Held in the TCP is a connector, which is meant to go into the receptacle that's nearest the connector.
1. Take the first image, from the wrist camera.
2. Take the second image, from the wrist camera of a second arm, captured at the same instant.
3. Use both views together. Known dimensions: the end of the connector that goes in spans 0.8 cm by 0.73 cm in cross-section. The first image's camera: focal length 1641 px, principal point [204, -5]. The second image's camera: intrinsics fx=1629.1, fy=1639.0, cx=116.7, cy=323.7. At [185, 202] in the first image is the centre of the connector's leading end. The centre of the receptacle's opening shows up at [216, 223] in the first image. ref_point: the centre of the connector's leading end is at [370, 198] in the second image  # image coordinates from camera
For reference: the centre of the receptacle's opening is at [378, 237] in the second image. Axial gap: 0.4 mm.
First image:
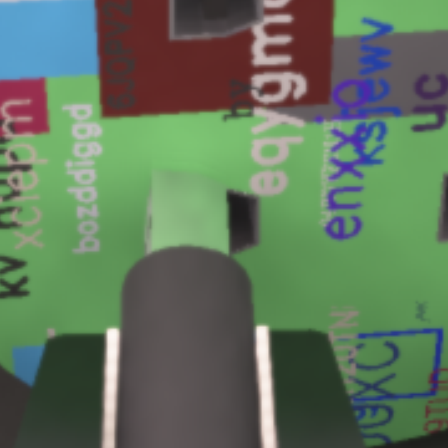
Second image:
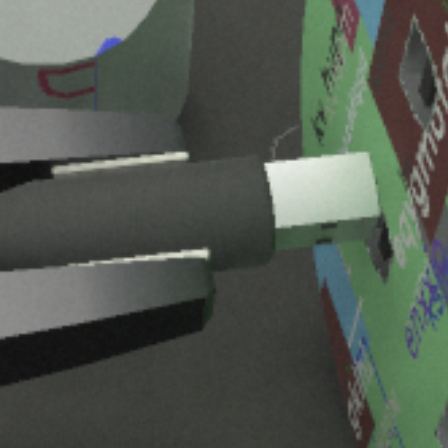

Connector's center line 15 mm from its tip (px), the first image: [187, 313]
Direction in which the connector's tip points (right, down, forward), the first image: [-0.02, -0.56, 0.83]
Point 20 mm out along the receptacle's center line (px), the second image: [205, 270]
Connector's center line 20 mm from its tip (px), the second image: [192, 218]
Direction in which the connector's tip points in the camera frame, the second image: [0.99, -0.12, 0.09]
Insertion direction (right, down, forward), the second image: [0.97, -0.19, 0.12]
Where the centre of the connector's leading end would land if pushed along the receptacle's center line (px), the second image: [374, 197]
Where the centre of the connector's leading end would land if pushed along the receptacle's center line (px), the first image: [185, 199]

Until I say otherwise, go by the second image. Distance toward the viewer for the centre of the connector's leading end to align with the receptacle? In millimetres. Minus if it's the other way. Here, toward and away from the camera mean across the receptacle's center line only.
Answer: -1.3

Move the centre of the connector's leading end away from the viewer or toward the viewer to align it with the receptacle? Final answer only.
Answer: Away

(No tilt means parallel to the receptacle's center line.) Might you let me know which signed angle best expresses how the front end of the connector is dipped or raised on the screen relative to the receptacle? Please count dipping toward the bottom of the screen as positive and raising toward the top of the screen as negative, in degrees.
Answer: +4°

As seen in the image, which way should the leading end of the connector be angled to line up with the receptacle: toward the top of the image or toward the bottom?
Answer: top

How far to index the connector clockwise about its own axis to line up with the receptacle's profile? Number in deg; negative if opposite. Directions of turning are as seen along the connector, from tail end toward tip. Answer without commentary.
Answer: -7

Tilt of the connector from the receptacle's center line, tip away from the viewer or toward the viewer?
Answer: Toward

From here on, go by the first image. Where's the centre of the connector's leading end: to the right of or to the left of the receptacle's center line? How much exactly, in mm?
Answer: 2.8 mm left

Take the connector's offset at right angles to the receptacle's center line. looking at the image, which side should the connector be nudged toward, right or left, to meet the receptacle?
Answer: right
